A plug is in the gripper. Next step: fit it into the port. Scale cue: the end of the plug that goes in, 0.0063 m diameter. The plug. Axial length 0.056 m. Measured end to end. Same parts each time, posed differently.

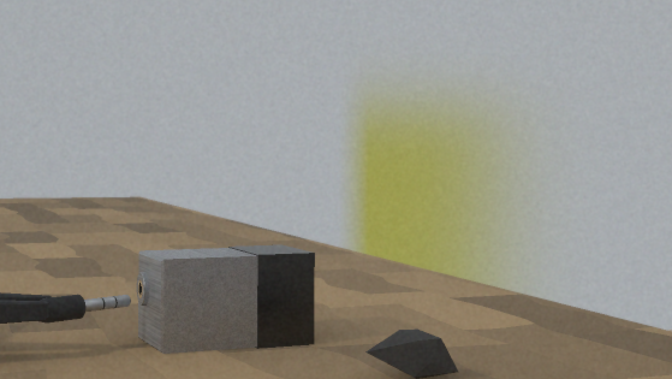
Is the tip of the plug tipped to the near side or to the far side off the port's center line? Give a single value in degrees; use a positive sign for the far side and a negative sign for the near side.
22
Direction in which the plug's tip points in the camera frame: [0.65, -0.02, 0.76]
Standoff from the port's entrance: 7 mm

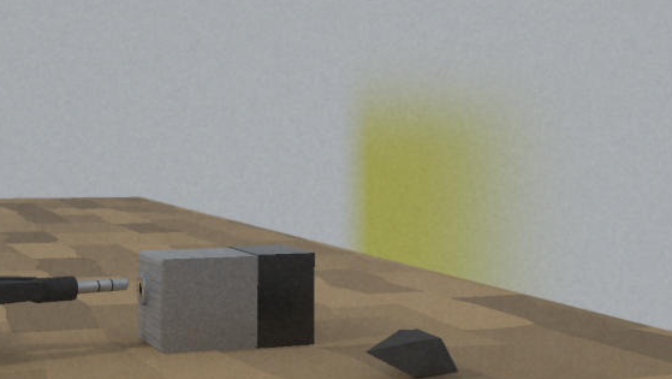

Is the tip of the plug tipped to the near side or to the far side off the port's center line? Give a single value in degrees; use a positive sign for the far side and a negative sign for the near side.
16
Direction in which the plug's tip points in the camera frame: [0.74, -0.01, 0.67]
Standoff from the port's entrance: 8 mm

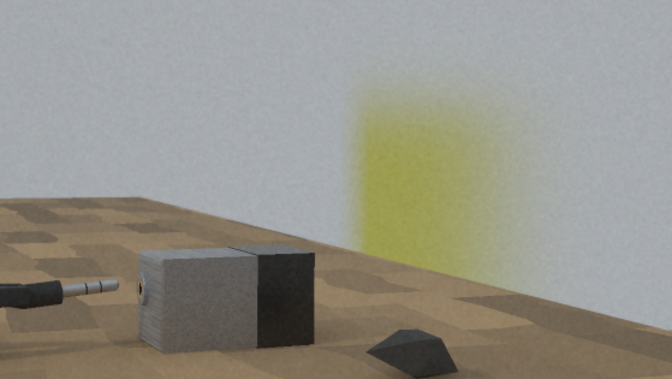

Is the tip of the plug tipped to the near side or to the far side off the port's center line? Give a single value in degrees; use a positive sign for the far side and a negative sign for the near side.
4
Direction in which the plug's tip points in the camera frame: [0.85, -0.08, 0.52]
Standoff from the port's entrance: 12 mm

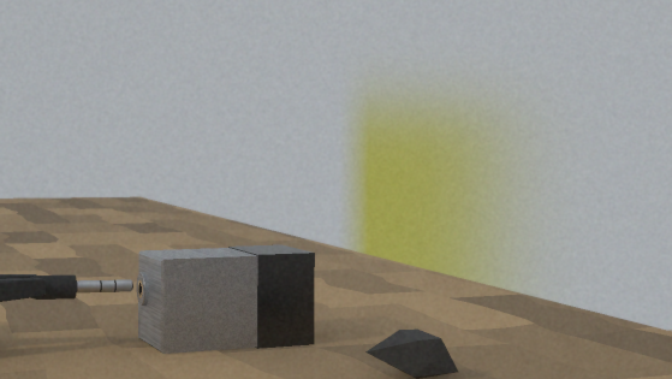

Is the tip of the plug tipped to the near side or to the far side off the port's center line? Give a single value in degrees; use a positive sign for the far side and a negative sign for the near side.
1
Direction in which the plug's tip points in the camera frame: [0.89, 0.02, 0.46]
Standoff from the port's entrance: 4 mm

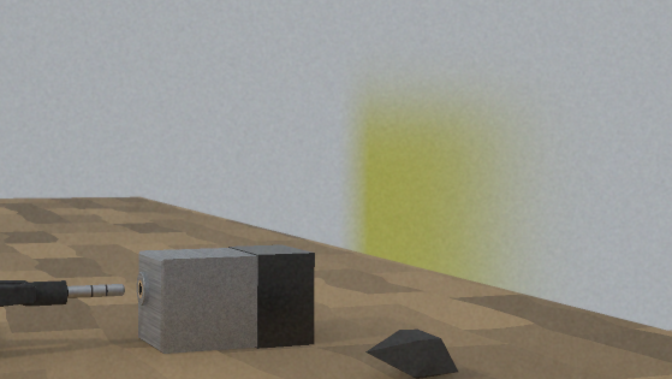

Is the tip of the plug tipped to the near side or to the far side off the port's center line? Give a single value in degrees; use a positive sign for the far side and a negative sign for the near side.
0
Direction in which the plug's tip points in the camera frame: [0.89, 0.00, 0.45]
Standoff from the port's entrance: 9 mm

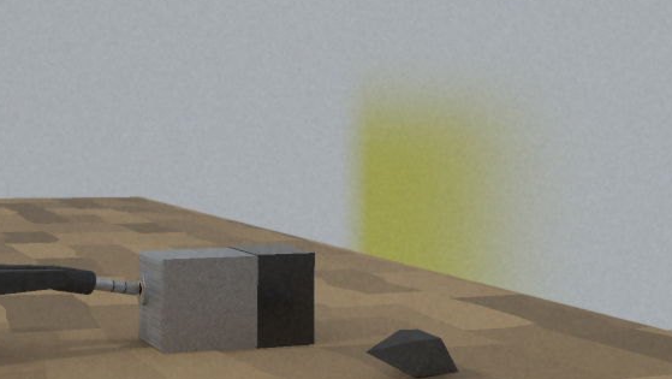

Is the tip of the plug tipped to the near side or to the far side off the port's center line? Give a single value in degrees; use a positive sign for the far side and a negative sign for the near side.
23
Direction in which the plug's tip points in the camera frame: [0.65, 0.19, 0.73]
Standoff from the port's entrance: 1 mm

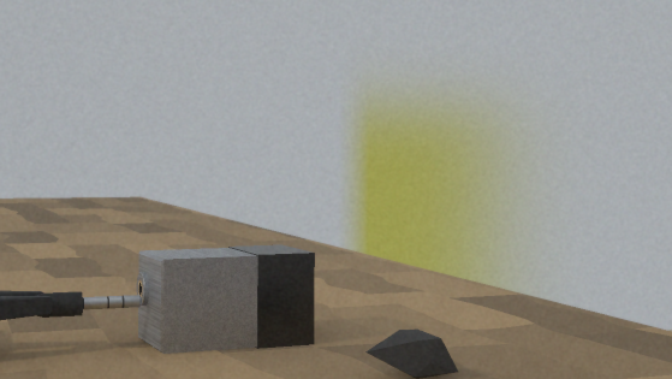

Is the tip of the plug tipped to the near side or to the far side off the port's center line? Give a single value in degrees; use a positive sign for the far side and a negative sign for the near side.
-5
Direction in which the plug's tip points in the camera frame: [0.93, -0.01, 0.37]
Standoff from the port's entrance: 2 mm
